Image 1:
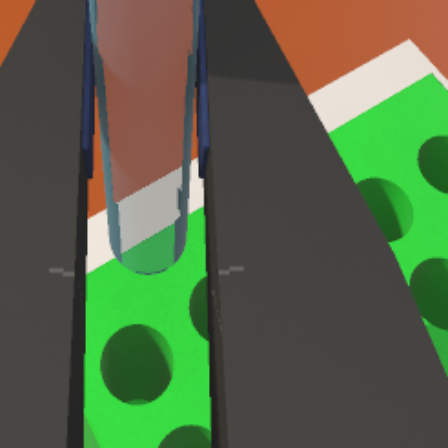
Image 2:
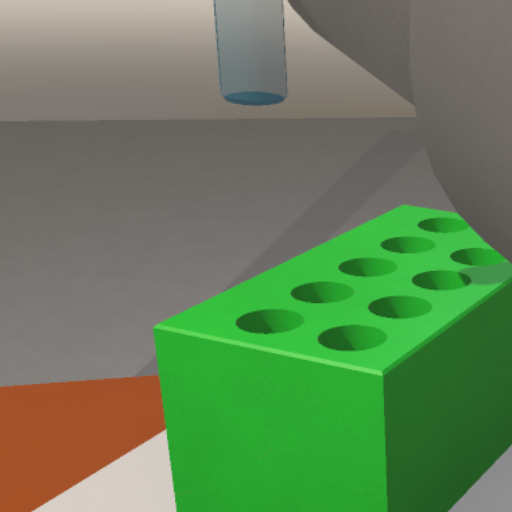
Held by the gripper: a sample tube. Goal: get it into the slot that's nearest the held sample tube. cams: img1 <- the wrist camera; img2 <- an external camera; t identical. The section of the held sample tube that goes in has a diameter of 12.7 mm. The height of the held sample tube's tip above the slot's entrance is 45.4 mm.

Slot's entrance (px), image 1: [137, 363]
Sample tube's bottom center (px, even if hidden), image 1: [147, 236]
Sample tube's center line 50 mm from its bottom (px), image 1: [145, 79]
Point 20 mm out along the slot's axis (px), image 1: [136, 322]
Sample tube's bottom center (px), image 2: [254, 98]
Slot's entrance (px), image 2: [270, 321]
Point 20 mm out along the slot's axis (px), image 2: [263, 229]
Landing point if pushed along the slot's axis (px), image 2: [271, 313]
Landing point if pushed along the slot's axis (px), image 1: [148, 341]
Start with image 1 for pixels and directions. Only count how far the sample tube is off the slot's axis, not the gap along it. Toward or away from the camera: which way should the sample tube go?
Toward the camera
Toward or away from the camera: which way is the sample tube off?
Away from the camera
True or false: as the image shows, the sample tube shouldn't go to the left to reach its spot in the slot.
False
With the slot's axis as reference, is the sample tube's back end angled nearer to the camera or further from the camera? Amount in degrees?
Nearer, 2.8°
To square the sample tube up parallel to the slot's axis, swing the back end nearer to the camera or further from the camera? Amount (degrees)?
Further, 2.8°
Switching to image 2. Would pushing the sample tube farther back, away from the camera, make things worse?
Yes
